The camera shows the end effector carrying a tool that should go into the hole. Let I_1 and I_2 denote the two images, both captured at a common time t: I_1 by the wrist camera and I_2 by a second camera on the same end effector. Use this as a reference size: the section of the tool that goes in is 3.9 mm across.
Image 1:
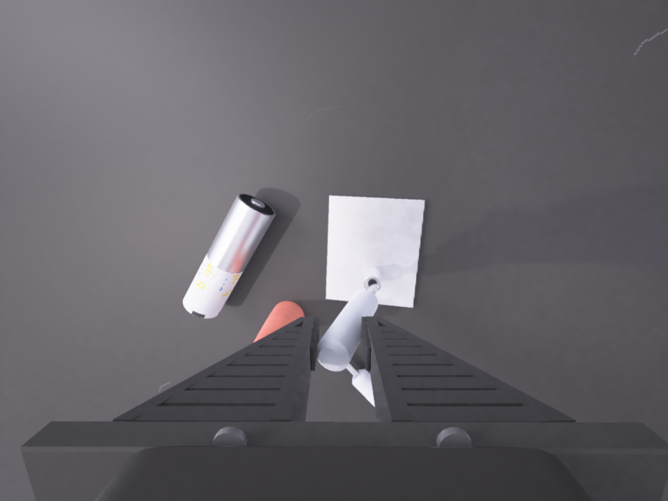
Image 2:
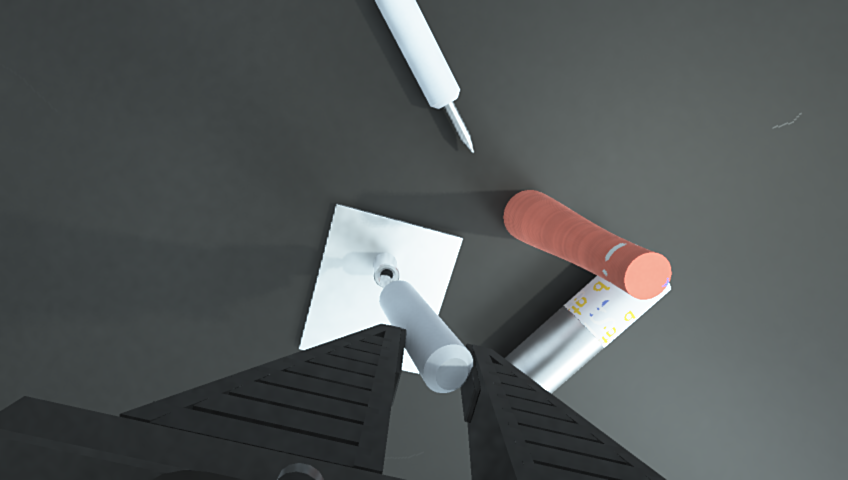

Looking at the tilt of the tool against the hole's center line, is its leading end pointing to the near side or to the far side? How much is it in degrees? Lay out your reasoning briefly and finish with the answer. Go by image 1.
Leading end at (376, 284)
50 mm back along its center line: (343, 337)
If it were straight, that would be at (372, 337)
The difference has a component of 5.1 px to the far side
At about 2.69 px/mm, that's 5.1 / 2.69 = 1.9 mm
Its rear end leans asin(1.9 / 50) = 2° that way, so its leading end points to the near side
So: 2° to the near side
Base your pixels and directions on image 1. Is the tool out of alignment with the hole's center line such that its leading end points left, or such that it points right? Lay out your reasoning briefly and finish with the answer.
Leading end at (376, 284)
50 mm back along its center line: (343, 337)
If it were straight, that would be at (372, 337)
The difference has a component of 29.4 px left
At about 3.02 px/mm, that's 29.4 / 3.02 = 9.7 mm
Its rear end leans asin(9.7 / 50) = 11° that way, so its leading end points right
So: right
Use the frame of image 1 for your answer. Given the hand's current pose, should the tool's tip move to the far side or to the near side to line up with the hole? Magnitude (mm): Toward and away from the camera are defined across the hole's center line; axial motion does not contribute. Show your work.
Image 1: leading end at (376, 284), hole at (372, 284)
Image 2: leading end at (381, 275), hole at (386, 276)
Let g be the gap along the axis, d the offset away from image 1's camera, and s the offset to the right in image 1
s ≈ 1.8 mm
In image 1 it looks -0.1 mm out along the axis: 0.35 g + 0.94 d - 0.02 s = -0.1
In image 2 it looks -0.5 mm out along the axis: 0.32 g - 0.87 d - 0.38 s = -0.5
Solving: g = 0.2 mm, d = -0.1 mm
So: 0.1 mm to the far side
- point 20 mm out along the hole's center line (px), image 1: (370, 300)
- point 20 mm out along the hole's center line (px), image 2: (389, 297)
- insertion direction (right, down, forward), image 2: [-0.13, -0.24, 0.96]
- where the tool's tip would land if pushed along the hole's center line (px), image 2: (381, 275)
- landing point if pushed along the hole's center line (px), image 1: (376, 284)
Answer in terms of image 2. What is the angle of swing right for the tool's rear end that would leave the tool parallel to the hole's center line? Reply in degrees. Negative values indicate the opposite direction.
-11
